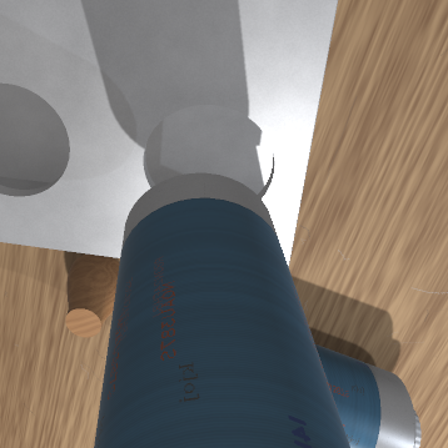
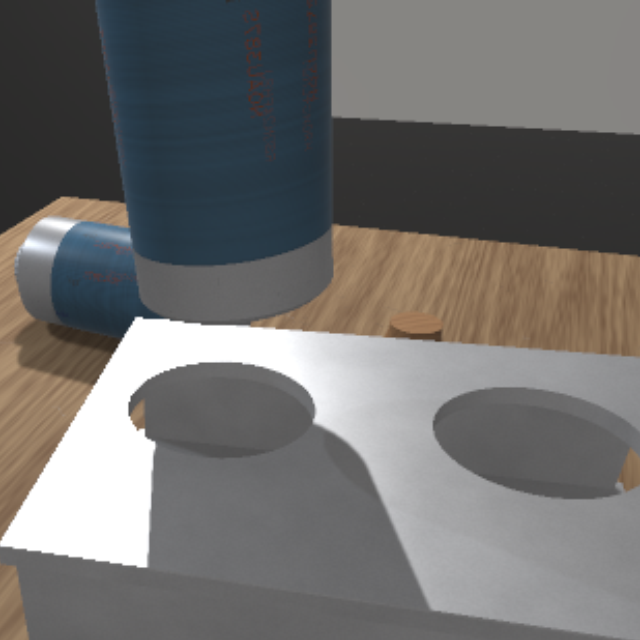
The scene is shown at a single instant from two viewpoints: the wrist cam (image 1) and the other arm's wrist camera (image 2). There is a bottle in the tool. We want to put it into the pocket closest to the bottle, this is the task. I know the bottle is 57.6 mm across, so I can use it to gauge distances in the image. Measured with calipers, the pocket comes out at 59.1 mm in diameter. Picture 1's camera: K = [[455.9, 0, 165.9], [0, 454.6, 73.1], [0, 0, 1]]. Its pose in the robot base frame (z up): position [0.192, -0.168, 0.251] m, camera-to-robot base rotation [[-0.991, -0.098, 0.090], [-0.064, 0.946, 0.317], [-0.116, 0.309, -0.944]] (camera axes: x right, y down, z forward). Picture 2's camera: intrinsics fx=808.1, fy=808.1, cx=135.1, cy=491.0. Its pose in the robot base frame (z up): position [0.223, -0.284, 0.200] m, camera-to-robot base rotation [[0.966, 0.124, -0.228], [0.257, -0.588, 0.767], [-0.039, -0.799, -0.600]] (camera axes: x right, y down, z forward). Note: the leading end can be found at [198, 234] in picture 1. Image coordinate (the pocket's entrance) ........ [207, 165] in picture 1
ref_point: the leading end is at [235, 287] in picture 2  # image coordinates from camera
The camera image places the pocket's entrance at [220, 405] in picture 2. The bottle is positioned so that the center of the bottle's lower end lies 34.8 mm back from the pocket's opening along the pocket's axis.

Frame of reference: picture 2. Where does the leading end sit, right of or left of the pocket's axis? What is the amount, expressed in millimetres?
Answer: 3 mm right
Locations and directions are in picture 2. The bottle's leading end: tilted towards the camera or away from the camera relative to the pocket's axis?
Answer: Towards
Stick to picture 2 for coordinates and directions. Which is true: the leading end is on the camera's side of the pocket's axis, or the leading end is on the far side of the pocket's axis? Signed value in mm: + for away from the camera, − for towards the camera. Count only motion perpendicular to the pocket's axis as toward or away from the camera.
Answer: 11
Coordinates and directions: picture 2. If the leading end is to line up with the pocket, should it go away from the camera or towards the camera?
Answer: Towards
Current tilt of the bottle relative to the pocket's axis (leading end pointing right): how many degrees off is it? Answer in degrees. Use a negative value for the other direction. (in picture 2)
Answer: 6.4
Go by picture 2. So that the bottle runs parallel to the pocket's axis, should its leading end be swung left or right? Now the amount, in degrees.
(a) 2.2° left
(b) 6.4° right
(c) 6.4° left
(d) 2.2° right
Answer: c
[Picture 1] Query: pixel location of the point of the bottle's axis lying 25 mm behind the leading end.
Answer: [203, 283]
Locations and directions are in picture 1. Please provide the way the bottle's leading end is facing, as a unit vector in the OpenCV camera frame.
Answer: [0.00, -0.33, 0.94]
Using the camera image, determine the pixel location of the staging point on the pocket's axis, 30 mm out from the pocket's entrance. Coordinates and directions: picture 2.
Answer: [223, 317]
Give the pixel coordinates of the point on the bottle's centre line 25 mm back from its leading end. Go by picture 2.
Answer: [228, 203]
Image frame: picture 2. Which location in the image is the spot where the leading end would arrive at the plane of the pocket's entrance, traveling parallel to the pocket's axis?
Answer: [231, 388]
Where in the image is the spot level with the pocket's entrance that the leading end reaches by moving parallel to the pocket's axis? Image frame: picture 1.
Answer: [202, 186]
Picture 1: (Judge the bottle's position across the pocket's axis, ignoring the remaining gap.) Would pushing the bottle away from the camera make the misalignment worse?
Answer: Yes
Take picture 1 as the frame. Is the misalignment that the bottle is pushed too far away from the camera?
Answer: Yes
